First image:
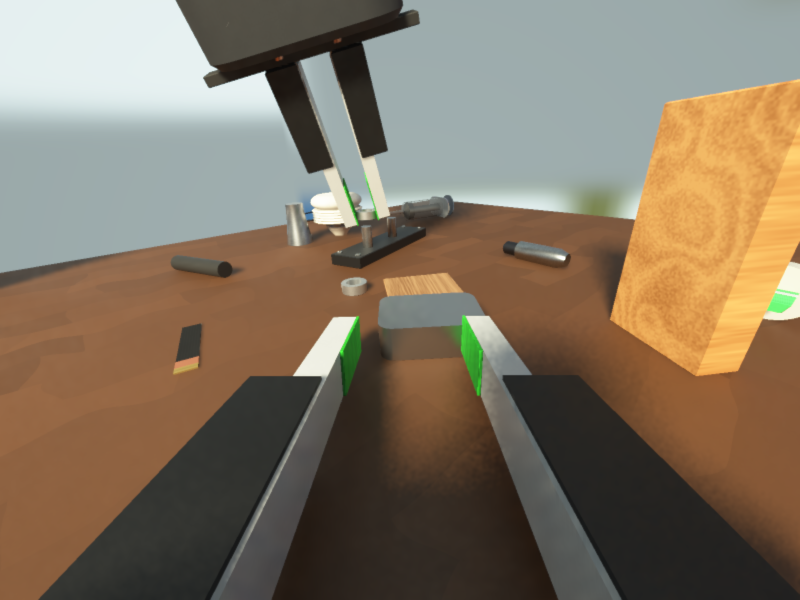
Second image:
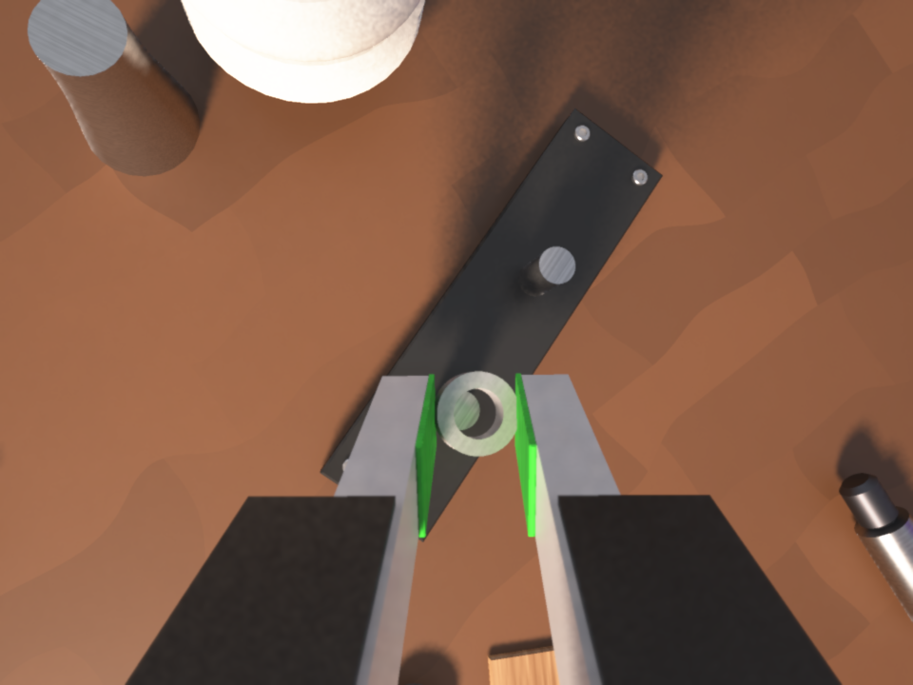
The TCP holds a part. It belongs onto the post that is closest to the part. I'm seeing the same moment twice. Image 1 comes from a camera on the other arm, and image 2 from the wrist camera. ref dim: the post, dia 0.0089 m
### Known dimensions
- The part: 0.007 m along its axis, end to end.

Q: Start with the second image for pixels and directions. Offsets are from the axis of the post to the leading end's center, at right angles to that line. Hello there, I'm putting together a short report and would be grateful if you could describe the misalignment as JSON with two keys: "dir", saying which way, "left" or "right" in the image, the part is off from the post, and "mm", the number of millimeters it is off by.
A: {"dir": "right", "mm": 1}

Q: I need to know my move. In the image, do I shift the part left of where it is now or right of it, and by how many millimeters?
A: Left of it, 1 mm

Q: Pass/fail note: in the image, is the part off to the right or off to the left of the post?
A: Off to the right
